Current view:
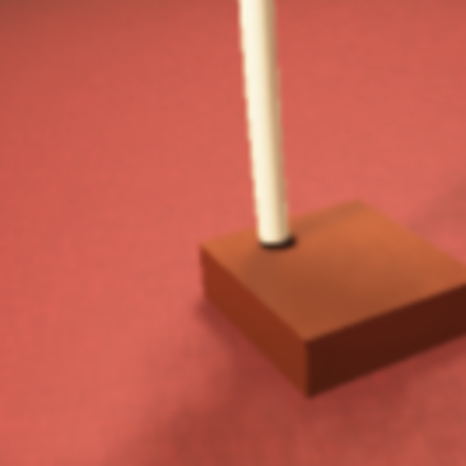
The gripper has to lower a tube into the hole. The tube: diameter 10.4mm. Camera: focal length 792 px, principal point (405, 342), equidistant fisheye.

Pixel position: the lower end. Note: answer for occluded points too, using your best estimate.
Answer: (274, 234)
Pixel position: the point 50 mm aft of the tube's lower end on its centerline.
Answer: (264, 108)
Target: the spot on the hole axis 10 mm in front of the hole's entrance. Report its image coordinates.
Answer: (278, 216)
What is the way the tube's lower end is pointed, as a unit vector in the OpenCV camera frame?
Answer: [-0.02, 0.77, 0.64]
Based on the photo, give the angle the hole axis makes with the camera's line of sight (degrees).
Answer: 63 deg
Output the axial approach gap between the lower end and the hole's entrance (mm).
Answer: 2 mm
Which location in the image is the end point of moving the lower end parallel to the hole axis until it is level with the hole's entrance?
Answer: (274, 239)
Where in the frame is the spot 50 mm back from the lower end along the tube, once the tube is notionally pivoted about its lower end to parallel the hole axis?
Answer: (271, 103)
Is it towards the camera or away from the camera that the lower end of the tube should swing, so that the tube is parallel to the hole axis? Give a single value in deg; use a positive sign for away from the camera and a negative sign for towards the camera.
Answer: -5
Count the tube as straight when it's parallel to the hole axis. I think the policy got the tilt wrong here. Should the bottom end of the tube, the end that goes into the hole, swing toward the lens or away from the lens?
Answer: toward
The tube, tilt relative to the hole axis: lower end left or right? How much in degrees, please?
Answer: right, 3 deg
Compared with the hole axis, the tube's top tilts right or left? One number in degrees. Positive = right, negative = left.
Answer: -3
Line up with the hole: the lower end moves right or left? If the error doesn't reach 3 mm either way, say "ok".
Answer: ok
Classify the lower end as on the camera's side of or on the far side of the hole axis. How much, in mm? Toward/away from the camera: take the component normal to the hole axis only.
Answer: Hard to tell from this view: somewhere between 3 mm to the camera's side and 9 mm to the far side. I'd look again from closer, or from another side.
